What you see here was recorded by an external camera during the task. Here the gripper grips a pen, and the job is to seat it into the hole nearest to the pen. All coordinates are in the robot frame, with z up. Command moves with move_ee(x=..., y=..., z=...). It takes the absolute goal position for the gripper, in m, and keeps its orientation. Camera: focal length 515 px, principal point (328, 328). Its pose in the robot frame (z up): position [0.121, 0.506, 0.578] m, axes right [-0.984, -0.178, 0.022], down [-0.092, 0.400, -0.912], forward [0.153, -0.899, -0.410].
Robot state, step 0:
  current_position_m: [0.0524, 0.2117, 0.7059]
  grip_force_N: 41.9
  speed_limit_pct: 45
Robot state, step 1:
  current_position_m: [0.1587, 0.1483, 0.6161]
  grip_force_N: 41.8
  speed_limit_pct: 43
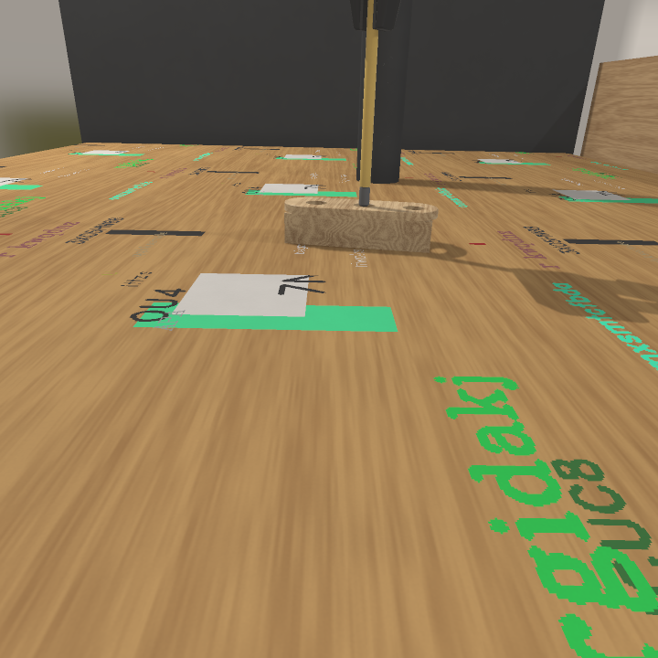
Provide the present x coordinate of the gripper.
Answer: 0.1587 m
